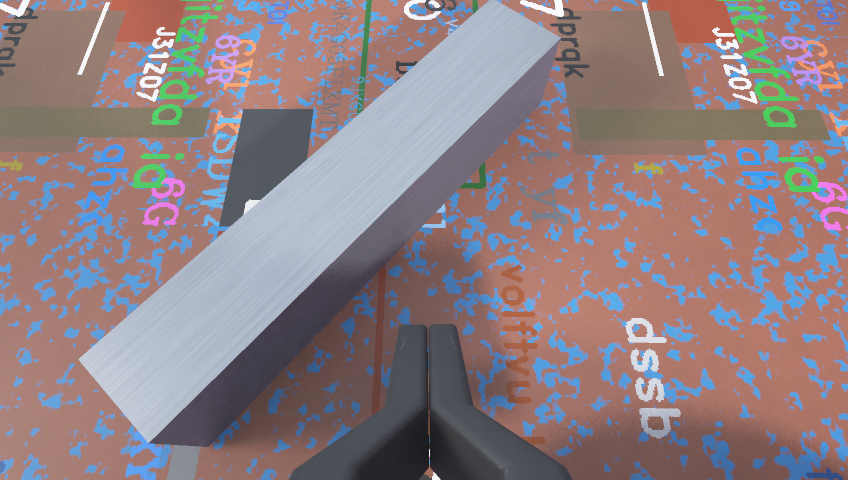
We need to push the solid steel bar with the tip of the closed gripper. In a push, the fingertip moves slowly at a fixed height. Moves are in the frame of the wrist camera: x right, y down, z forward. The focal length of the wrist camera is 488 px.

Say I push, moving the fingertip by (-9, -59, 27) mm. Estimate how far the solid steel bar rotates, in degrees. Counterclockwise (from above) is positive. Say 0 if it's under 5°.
15

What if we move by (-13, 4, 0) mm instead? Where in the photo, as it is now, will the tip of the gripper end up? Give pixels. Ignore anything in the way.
(380, 370)

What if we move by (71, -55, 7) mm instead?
(683, 153)

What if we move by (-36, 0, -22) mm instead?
(263, 381)

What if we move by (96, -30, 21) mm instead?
(742, 242)
